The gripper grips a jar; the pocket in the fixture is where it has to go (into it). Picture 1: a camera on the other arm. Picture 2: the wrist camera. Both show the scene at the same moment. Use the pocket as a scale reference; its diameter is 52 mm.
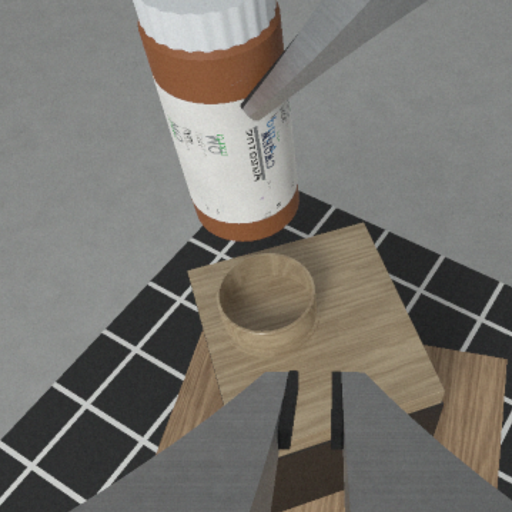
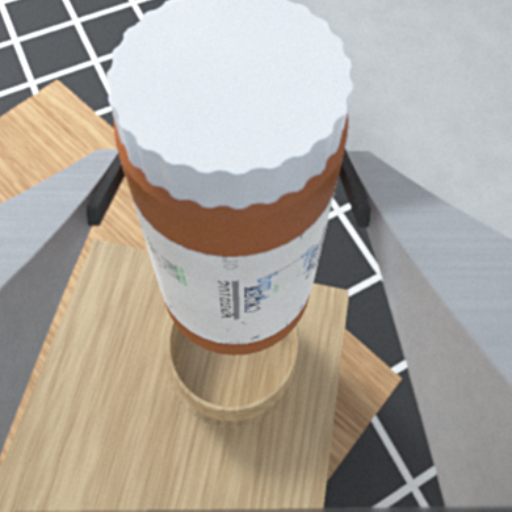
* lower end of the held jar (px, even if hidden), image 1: (248, 204)
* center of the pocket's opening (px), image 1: (265, 291)
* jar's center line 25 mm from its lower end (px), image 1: (239, 163)
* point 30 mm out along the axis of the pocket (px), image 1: (258, 257)
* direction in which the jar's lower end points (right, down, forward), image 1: [0.00, 0.51, 0.86]
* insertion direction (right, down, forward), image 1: [0.00, 0.51, 0.86]
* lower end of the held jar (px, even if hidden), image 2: (237, 281)
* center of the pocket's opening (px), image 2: (232, 339)
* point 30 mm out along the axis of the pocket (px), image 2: (231, 314)
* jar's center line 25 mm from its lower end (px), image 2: (236, 248)
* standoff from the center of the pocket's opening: 66.1 mm
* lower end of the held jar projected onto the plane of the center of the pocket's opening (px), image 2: (239, 341)
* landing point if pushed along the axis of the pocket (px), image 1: (265, 287)

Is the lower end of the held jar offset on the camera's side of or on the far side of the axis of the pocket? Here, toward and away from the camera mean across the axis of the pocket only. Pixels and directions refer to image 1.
far side

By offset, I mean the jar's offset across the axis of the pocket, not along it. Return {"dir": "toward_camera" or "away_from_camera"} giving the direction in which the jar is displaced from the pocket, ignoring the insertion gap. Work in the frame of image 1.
{"dir": "away_from_camera"}
